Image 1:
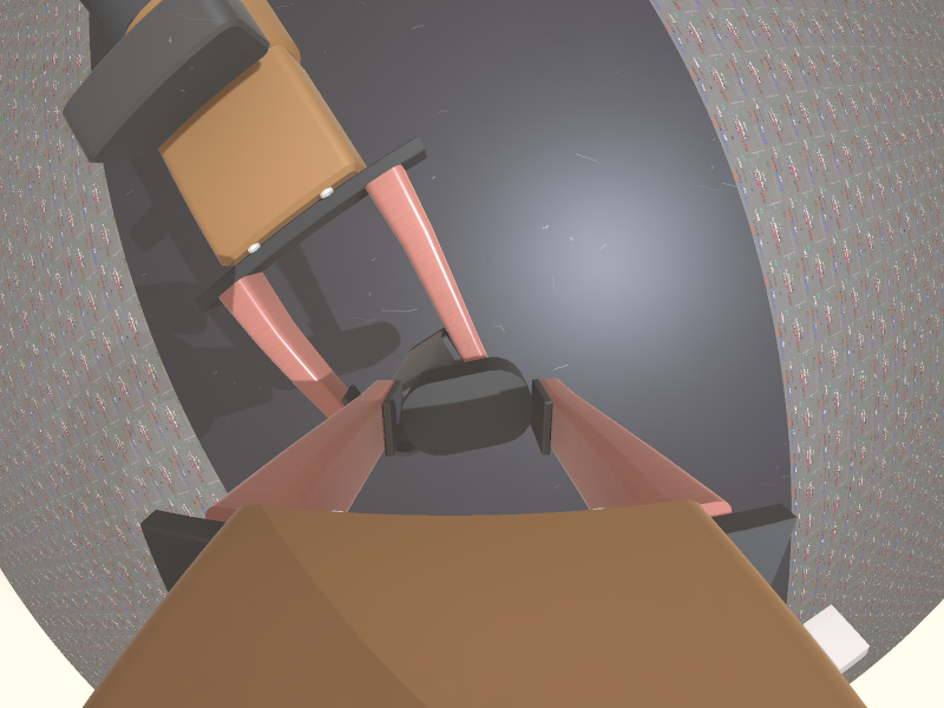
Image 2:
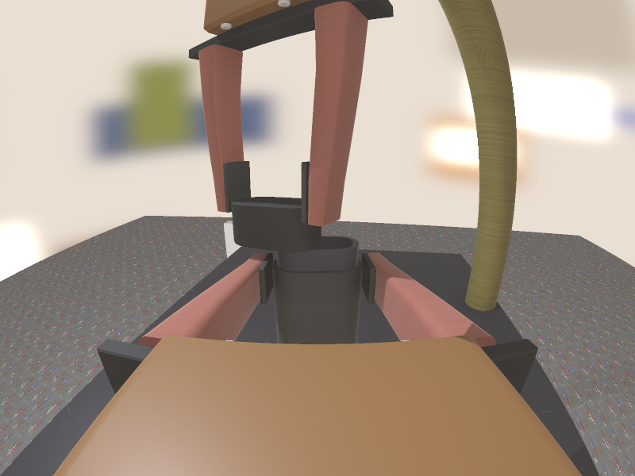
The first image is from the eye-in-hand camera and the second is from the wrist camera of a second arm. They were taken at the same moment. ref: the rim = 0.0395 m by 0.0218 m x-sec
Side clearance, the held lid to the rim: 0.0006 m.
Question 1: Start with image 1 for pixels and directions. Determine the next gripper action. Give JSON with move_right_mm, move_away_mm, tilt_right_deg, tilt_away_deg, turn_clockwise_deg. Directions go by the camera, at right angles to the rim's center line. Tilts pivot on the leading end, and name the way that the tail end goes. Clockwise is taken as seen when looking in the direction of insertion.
{"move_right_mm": -15.9, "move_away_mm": 11.9, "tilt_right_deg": 0, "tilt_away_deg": 0, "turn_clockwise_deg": -20}
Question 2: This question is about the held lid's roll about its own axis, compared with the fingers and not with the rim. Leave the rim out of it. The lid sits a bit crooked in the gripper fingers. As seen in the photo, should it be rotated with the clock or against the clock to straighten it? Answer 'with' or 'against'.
with
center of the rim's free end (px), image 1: (420, 419)
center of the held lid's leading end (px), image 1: (467, 396)
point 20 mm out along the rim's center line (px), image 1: (414, 440)
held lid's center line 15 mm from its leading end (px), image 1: (467, 410)
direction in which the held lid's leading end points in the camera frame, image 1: [-0.01, -0.21, 0.98]
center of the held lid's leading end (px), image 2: (276, 241)
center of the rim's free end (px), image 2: (317, 242)
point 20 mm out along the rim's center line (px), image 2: (317, 201)
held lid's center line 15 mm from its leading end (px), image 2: (275, 210)
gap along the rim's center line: 0.2 mm
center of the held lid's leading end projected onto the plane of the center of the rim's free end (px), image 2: (276, 241)
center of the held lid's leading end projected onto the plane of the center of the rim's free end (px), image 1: (467, 396)
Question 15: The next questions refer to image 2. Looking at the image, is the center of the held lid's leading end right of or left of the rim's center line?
left
